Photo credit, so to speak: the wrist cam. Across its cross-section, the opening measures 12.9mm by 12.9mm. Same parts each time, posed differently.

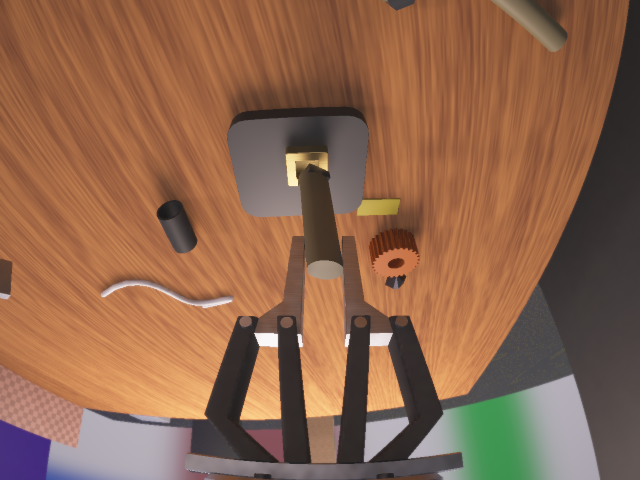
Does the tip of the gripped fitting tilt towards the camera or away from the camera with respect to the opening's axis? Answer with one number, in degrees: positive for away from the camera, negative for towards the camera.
0
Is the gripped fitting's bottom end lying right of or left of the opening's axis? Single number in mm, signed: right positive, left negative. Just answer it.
3.0
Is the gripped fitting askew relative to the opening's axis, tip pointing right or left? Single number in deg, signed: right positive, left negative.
-3
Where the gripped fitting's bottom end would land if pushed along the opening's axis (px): [312, 168]
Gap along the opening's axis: 3.1 mm

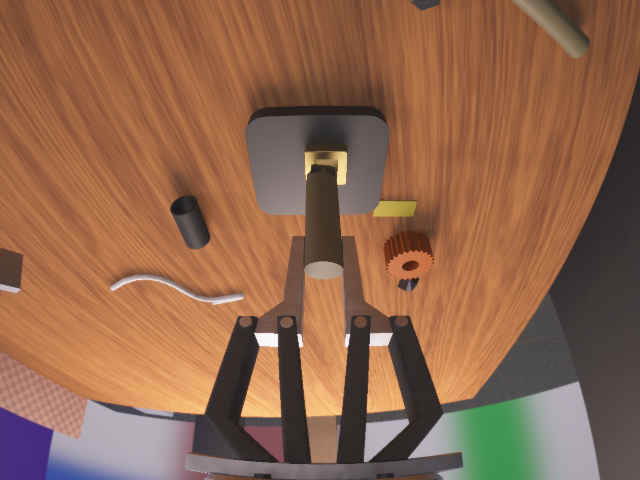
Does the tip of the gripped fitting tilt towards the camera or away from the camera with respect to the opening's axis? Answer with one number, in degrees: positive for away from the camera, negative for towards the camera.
0
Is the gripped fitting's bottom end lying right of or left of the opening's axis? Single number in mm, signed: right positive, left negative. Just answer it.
-2.4
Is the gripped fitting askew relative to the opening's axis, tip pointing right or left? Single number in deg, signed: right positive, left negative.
-1
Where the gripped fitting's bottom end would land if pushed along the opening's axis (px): [321, 169]
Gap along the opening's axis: 1.2 mm
